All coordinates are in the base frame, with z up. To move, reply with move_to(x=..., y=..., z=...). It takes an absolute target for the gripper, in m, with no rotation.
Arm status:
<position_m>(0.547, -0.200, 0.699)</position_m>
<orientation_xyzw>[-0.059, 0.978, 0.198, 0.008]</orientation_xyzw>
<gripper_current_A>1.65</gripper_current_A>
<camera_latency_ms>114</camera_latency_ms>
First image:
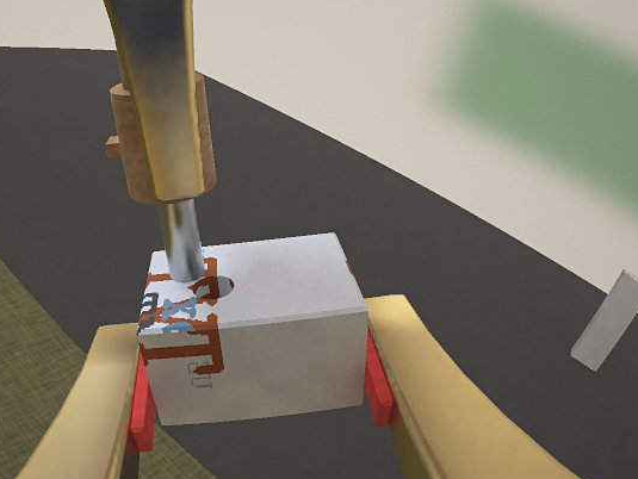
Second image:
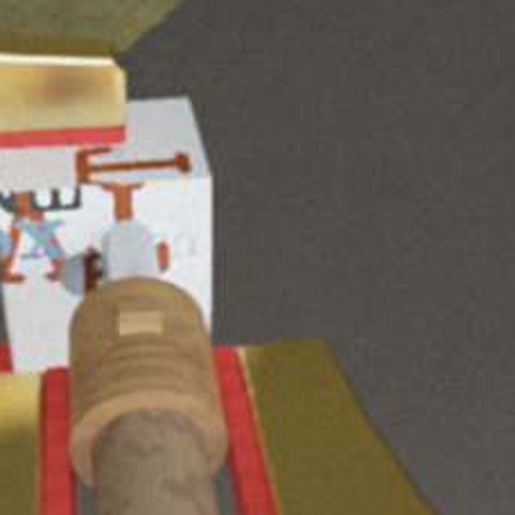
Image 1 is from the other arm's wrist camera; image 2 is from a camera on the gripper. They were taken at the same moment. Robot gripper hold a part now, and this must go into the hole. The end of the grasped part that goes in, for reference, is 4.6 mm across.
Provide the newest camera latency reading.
114 ms
